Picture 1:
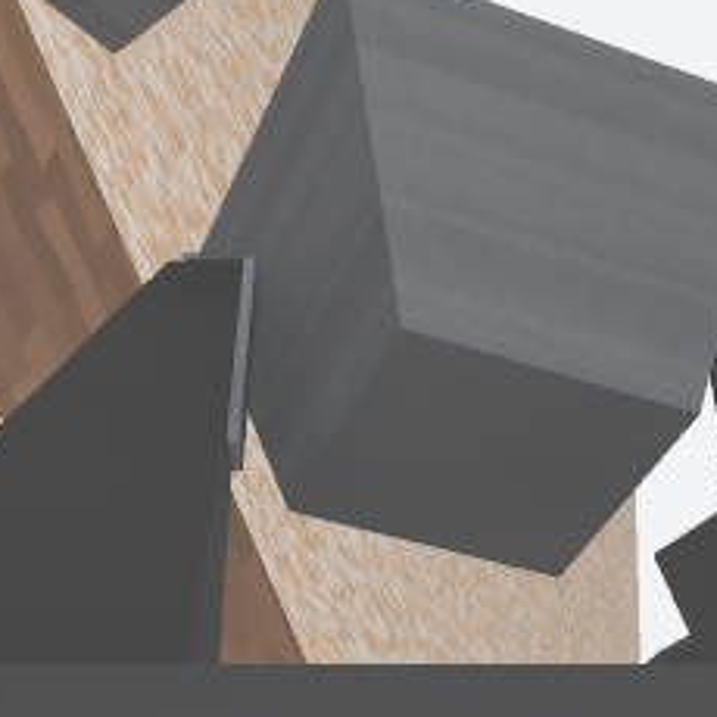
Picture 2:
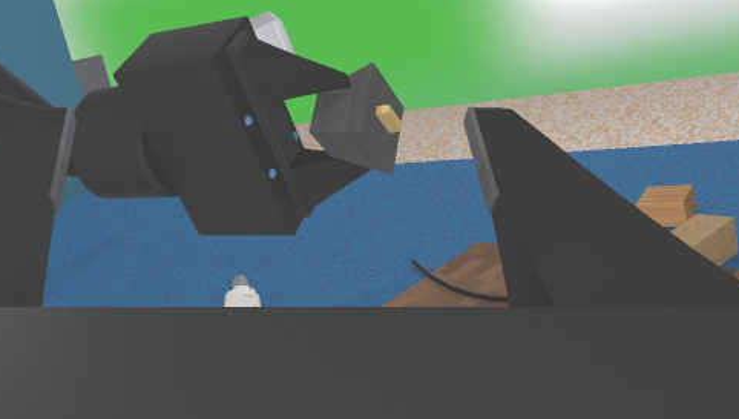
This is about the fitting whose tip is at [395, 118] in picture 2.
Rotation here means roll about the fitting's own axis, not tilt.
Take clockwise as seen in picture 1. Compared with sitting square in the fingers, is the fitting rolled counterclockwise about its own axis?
No
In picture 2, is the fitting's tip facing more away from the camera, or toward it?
Toward
